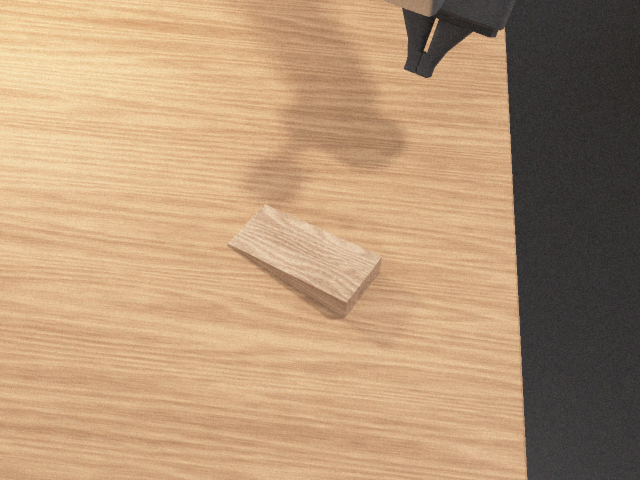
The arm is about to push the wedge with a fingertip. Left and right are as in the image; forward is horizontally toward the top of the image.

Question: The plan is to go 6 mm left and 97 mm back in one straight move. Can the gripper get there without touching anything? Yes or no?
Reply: Yes
